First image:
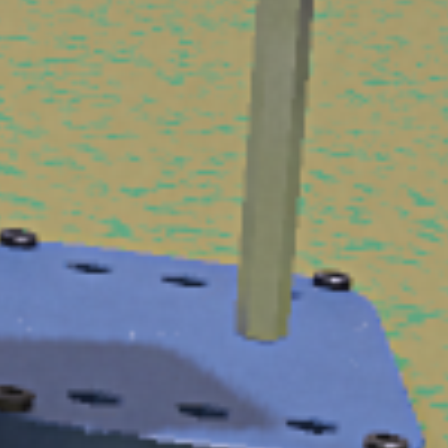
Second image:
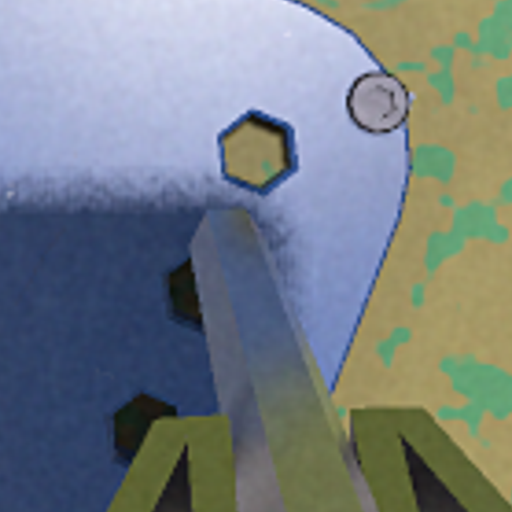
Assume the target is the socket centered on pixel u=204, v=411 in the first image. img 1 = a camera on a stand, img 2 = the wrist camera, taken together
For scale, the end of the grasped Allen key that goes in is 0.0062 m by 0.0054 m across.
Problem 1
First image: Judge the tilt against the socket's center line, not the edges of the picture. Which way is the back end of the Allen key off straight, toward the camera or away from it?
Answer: Toward the camera, by 2.8°.

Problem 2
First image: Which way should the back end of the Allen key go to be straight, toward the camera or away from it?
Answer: Away from the camera, by 2.8°.

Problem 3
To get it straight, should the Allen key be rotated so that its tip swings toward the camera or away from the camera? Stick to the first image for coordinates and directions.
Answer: Toward the camera

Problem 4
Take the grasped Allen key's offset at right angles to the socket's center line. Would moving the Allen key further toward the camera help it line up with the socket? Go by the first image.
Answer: Yes

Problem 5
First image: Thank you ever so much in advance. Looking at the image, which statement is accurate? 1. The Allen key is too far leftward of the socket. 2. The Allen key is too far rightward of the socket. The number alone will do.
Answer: 2

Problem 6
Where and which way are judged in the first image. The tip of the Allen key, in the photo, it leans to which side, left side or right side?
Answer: right

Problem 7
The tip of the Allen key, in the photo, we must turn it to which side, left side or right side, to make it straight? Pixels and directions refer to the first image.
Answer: left
